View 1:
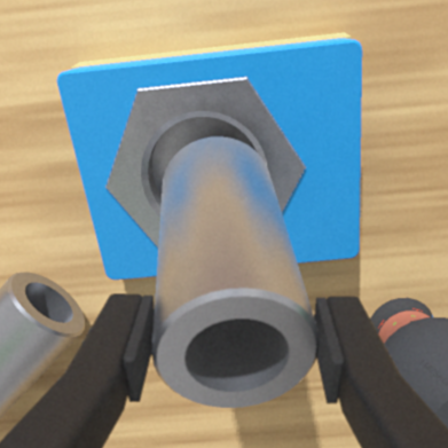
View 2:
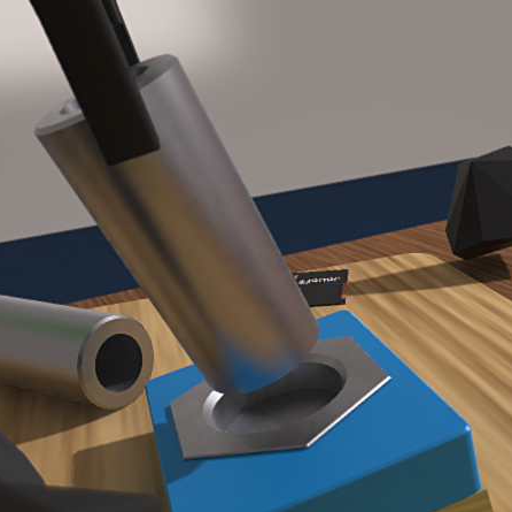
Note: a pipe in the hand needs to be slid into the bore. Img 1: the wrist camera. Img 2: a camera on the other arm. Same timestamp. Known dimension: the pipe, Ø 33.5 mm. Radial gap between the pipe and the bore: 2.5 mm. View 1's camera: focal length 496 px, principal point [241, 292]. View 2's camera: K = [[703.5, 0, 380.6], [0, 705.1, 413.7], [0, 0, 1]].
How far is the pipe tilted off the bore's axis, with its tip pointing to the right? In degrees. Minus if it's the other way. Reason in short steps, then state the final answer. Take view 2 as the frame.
Tip at [262, 351]
50 mm back along its center line: [159, 182]
If it were straight, that would be at [197, 162]
The difference has a component of 41.7 px to the left
At about 4.44 px/mm, that's 41.7 / 4.44 = 9.4 mm
Its back end leans asin(9.4 / 50) = 11° that way, so its tip points to the right
So: 11
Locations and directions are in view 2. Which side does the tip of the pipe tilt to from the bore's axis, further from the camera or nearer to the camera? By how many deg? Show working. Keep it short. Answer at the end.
If it were straight, the pipe would be seen about 66° from end-on
It's seen about 62° from end-on
Its back end leans 66 - 62 = 4° nearer to the camera, so its tip points further from the camera
So: further, 4°
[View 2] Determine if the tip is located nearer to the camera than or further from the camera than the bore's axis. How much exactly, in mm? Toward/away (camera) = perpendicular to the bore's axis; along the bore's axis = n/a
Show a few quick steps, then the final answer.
View 2: tip at [262, 351], bore at [274, 390]
View 1: tip at [217, 189], bore at [204, 177]
Let g be the gap along the axis, d the offset away from view 2's camera, and s the offset to the right in view 2
s ≈ 0.2 mm
In view 2 it looks 10.8 mm out along the axis: 0.89 g + 0.45 d = 10.8
In view 1 it looks 4.5 mm across the axis (right is positive): -0.97 d - 0.25 s = 4.5
Solving: g = 14.5 mm, d = -4.7 mm
So: nearer, 4.7 mm
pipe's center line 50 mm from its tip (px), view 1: [229, 291]
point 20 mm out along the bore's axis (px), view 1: [200, 195]
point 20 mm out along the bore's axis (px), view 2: [253, 327]
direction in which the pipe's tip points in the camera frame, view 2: [0.36, 0.71, 0.60]
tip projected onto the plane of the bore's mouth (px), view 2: [278, 397]
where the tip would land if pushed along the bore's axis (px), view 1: [218, 177]
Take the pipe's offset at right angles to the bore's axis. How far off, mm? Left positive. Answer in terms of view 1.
-4.6 mm
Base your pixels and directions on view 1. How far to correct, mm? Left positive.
4.6 mm
